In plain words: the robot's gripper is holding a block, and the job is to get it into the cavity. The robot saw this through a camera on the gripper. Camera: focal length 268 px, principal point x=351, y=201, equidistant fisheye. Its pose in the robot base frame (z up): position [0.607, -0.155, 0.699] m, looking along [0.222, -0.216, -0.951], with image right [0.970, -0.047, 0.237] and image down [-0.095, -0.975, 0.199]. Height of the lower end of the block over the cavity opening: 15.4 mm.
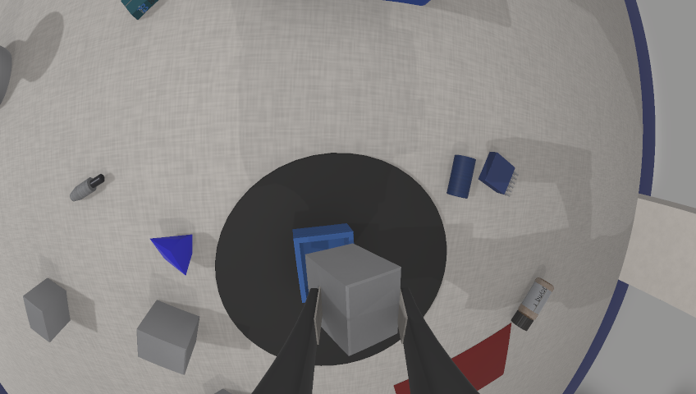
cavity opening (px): x=326, y=269
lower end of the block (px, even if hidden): x=331, y=279
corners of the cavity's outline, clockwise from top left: x=299, y=243, x=348, y=237, x=351, y=292, x=306, y=298
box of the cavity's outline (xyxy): [299, 237, 351, 298]
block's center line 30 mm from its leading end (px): x=368, y=308
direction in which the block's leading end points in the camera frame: [-0.54, -0.14, 0.83]
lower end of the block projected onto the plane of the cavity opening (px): x=326, y=265
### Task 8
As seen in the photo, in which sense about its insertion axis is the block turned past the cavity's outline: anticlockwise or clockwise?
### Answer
clockwise
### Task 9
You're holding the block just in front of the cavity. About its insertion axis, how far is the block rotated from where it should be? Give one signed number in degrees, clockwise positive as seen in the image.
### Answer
+1.7°
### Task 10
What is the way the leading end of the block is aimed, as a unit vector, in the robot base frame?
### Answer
[-0.32, -0.01, -0.95]
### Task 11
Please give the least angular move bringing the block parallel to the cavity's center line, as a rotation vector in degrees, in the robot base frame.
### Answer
[1, -19, 0]
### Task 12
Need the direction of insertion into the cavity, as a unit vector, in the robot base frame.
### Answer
[0.00, 0.00, -1.00]
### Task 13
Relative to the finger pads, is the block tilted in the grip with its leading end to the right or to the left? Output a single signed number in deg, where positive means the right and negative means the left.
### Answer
-32.5
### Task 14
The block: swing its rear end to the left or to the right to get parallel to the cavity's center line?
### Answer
left
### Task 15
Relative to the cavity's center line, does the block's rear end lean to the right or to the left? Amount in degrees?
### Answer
right, 18.6°
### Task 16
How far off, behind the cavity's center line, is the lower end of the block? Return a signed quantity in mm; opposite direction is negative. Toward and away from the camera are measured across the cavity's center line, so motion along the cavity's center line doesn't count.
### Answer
-2.1
